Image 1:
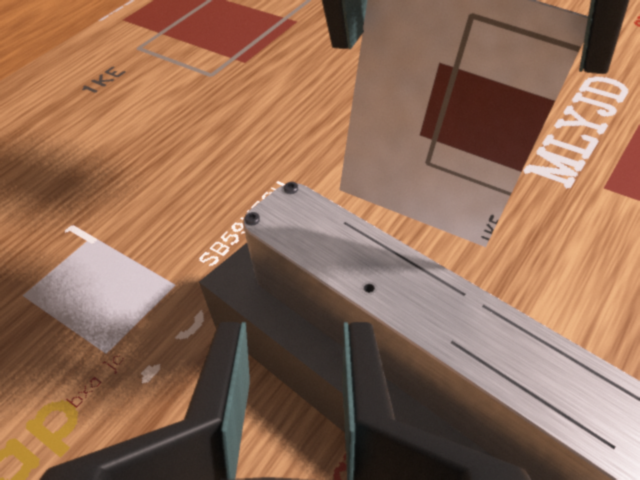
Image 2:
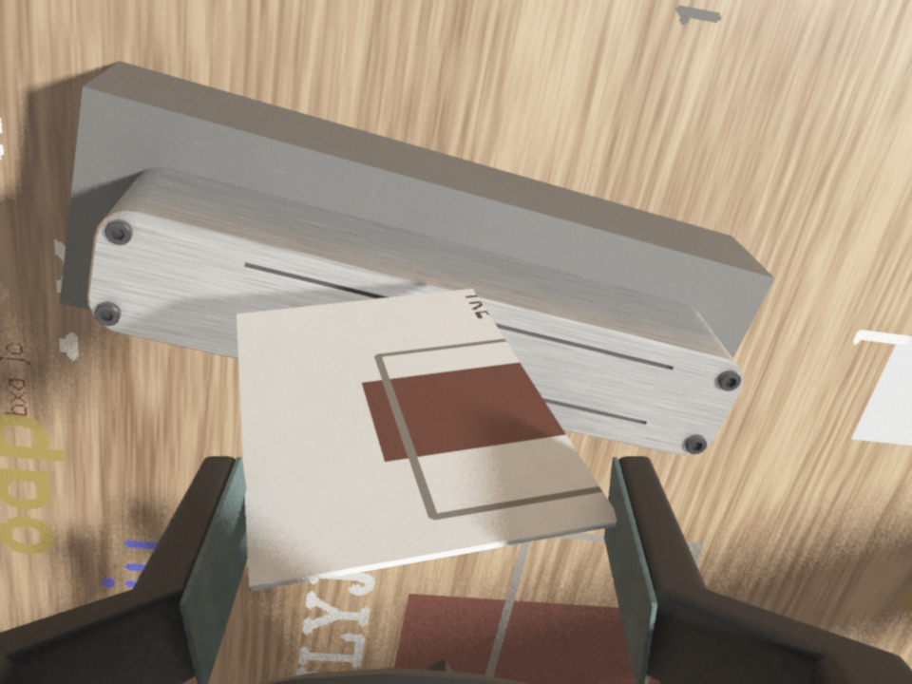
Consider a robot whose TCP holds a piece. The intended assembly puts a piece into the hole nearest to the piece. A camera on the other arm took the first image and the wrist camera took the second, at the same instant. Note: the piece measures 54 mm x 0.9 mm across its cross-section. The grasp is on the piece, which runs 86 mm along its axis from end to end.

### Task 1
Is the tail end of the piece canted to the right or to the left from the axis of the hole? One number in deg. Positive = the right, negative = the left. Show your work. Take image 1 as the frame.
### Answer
Leading end at (410, 217)
50 mm back along its center line: (444, 104)
If it were straight, that would be at (417, 97)
The difference has a component of 27.7 px to the right
At about 3.58 px/mm, that's 27.7 / 3.58 = 7.7 mm
Its tail end leans asin(7.7 / 50) = 9° that way, so its leading end points to the left
Answer: +9

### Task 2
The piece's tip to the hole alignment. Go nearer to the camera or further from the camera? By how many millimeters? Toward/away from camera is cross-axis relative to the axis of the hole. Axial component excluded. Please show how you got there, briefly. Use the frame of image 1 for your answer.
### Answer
Image 1: leading end at (410, 217), hole at (401, 256)
Image 2: leading end at (358, 302), hole at (354, 291)
Let g be the gap along the axis, d the offset away from image 1's camera, and s the offset to the right in image 1
s ≈ 2.8 mm
In image 1 it looks 13.7 mm out along the axis: 0.64 g + 0.77 d - 0.01 s = 13.7
In image 2 it looks 2.5 mm out along the axis: 0.42 g - 0.83 d - 0.36 s = 2.5
Solving: g = 16.5 mm, d = 4.1 mm
Answer: Nearer, 4.1 mm

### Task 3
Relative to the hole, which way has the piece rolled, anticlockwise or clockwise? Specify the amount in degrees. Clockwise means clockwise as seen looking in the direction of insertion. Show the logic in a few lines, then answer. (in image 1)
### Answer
Across its leading end, its midline runs from (343, 191) to (482, 245)
Matched to the hole, that would run from (354, 178) to (472, 260)
So it's rolled about 18° anticlockwise
Answer: Anticlockwise, 18°

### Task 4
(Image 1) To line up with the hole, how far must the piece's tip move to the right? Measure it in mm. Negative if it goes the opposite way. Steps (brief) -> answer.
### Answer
Leading end at (410, 217), hole at (401, 256)
Gap along the axis ≈ 16.5 mm
Pushed straight in, it lands at (409, 248)
Its miss has a component of 7.8 px to the right
Scale that way ≈ 2.77 px/mm
Offset = 7.8 / 2.77 = 2.8 mm
Answer: -2.8

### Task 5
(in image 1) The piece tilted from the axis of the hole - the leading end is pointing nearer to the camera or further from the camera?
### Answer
Further

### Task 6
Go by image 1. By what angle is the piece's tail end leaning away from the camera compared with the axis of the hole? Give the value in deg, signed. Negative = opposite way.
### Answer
-2
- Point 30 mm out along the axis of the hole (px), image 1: (403, 197)
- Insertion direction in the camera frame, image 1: [0.07, 0.66, 0.75]
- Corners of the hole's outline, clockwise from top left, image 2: (249, 263), (455, 313), (453, 317), (248, 267)
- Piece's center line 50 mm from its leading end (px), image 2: (398, 419)
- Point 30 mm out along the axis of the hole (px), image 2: (351, 349)
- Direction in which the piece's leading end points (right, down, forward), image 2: [-0.25, -0.46, 0.85]
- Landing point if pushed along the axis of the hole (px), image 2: (359, 273)
